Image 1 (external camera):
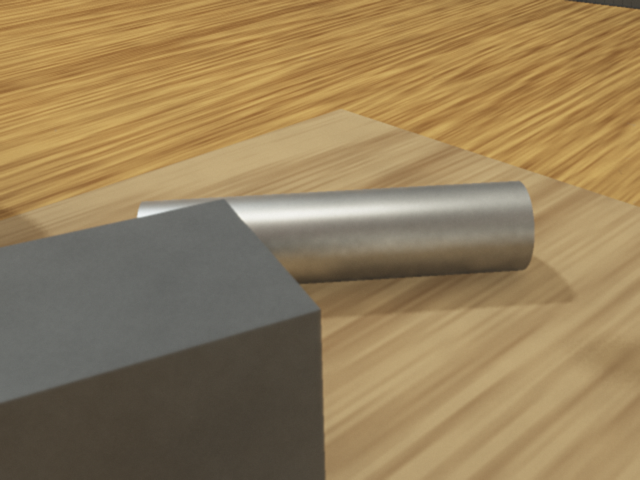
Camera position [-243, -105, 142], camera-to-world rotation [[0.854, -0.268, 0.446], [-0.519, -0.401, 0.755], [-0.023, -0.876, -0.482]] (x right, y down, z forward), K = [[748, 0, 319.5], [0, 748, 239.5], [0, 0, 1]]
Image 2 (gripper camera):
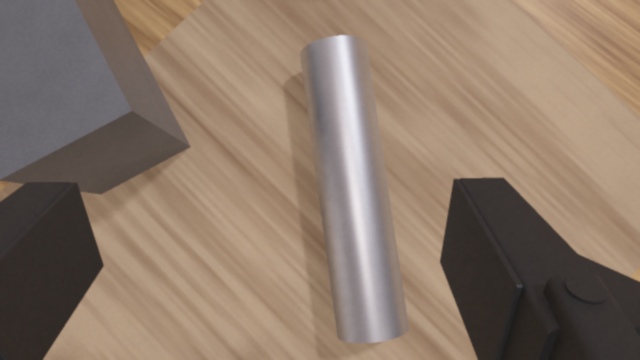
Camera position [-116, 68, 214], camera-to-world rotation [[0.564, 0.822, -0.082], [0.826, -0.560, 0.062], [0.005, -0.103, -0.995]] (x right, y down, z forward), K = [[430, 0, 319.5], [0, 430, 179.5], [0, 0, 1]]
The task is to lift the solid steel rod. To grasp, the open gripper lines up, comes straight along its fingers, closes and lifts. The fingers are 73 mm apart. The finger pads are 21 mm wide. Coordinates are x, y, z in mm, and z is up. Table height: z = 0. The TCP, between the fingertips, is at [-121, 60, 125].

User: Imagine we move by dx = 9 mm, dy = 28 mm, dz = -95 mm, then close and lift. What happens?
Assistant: It slips out of the fingers as they lift.

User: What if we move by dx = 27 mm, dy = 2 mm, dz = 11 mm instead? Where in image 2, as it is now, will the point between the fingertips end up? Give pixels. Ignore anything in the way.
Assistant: [356, 346]

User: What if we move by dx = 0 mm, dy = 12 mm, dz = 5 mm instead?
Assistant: [317, 189]

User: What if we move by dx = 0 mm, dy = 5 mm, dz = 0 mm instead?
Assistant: [287, 211]

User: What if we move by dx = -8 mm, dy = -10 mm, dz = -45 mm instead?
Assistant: [244, 220]
